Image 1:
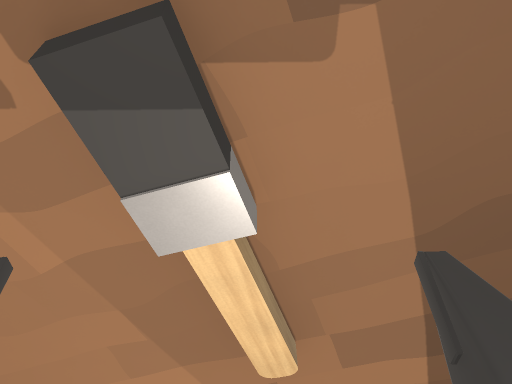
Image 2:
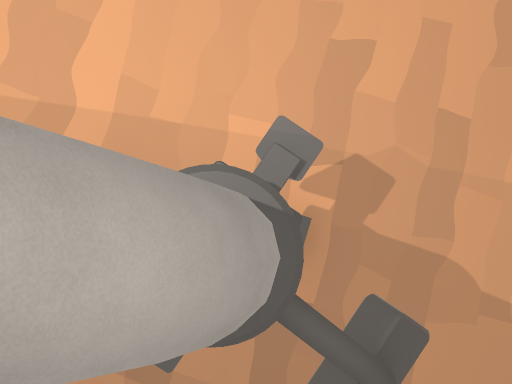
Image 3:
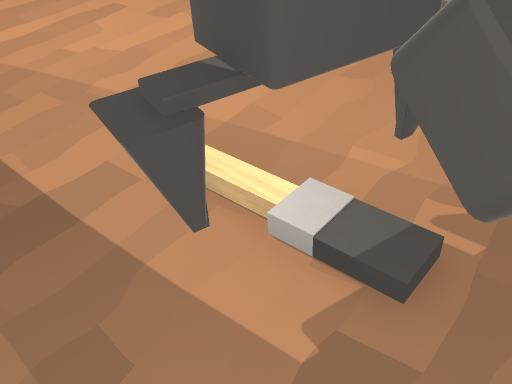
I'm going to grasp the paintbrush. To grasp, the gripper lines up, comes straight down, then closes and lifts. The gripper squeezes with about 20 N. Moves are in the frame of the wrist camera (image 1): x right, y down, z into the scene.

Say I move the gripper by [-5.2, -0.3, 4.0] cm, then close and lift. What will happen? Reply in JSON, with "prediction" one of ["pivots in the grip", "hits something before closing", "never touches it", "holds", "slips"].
{"prediction": "hits something before closing"}

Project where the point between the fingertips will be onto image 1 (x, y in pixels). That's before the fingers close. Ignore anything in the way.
[68, 232]

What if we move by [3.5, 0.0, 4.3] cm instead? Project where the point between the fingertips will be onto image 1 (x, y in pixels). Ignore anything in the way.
[327, 240]

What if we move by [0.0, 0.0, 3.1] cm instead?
[222, 244]

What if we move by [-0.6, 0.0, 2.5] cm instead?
[201, 246]
